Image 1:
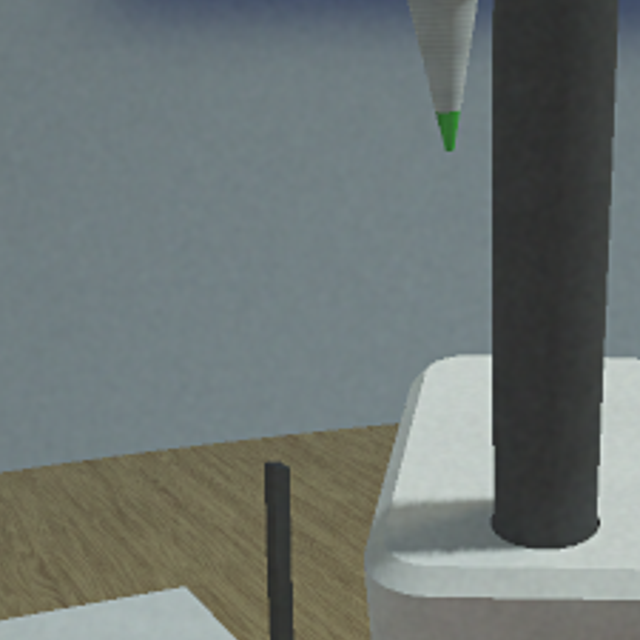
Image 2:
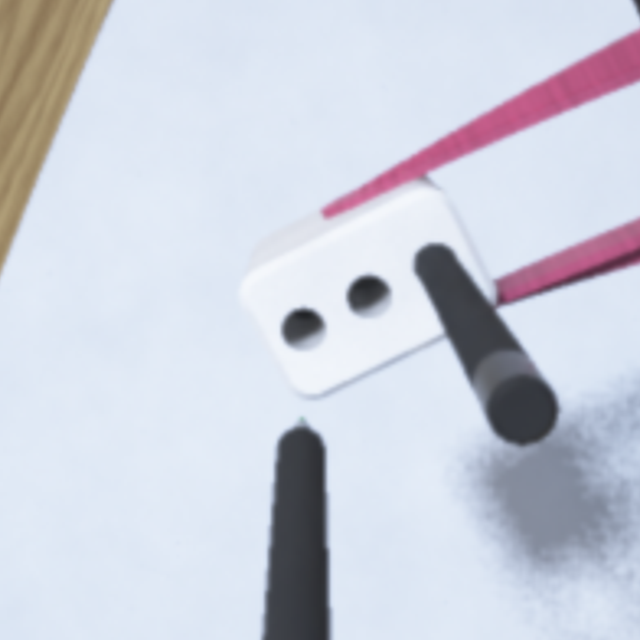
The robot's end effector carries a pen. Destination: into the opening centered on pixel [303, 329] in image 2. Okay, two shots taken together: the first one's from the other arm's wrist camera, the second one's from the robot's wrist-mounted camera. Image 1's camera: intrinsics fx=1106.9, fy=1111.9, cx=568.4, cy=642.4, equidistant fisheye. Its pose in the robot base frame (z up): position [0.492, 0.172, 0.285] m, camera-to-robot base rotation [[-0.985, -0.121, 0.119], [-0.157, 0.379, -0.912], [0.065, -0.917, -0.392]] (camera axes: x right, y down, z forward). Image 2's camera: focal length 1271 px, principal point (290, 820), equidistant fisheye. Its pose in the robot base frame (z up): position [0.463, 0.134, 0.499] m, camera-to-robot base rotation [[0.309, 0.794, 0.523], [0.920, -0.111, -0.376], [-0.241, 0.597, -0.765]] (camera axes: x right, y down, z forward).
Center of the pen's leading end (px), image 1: (449, 150)
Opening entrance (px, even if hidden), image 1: (547, 381)
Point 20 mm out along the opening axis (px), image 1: (551, 192)
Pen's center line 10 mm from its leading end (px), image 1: (445, 53)
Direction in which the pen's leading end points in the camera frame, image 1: [0.01, 0.81, 0.58]
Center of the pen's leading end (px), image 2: (301, 418)
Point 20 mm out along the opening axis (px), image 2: (303, 352)
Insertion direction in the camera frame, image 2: [0.02, -0.55, 0.83]
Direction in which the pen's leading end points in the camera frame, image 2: [0.01, -0.59, 0.81]
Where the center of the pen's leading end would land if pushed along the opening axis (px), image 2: (302, 387)
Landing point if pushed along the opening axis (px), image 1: (453, 359)
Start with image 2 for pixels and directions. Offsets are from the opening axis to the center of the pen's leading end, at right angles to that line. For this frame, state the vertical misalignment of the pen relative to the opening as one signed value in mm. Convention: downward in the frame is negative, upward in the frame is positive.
-11.7 mm
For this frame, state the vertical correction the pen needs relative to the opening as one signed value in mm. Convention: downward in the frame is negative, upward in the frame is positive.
+11.7 mm
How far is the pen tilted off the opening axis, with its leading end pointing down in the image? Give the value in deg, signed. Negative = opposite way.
-3
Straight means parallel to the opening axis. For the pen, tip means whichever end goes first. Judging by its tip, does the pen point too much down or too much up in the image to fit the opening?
up
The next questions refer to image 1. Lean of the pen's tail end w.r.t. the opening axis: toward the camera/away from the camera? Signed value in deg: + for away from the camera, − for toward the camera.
1
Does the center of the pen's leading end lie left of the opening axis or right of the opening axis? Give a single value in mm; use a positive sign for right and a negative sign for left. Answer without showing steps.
-10.0
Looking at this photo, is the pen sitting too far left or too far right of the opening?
It's sitting too far left.
